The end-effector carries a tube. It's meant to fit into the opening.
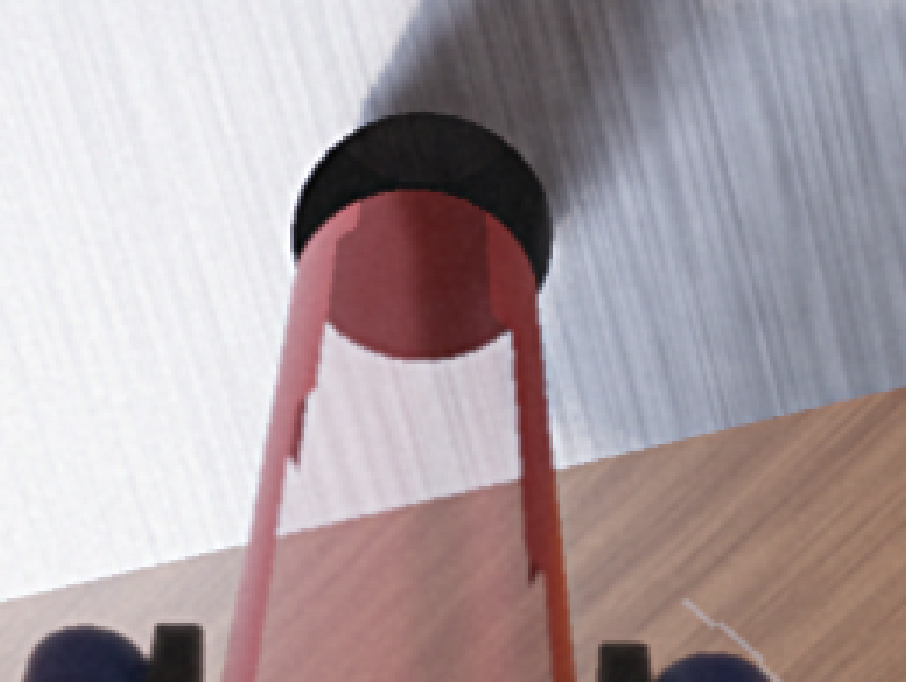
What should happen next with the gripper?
It's lined up and straight, so guide it straight in.
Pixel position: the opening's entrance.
(421, 239)
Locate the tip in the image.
(413, 303)
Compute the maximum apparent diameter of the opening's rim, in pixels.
263 px
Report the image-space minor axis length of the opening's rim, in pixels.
249 px
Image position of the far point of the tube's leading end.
(410, 407)
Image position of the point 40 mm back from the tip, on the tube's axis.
(402, 596)
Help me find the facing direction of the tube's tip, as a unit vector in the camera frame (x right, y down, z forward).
[0.05, -0.34, 0.94]
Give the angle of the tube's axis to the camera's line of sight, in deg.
20°
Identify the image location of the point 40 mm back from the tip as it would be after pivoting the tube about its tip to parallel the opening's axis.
(402, 594)
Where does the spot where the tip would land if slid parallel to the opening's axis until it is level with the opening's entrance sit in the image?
(416, 242)
